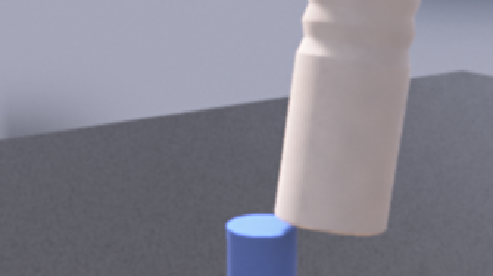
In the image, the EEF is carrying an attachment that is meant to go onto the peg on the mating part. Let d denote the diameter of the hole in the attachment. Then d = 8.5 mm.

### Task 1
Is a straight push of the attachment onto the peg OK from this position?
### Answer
No. Tilt the attachment's back end 7 degrees left and 8 degrees towards the camera, pivoting on its leading end. Move the attachment 7.7 mm left and 3.0 mm away from the camera. Then guide it straight on.
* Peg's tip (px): (262, 225)
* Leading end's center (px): (329, 223)
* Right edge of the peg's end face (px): (297, 225)
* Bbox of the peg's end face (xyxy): [227, 214, 297, 236]
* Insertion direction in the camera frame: [0.00, 0.94, 0.35]
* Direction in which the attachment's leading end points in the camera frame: [-0.13, 0.97, 0.22]
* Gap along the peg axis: 1.3 mm
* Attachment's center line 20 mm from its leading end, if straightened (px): (333, 44)
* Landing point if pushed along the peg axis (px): (329, 234)
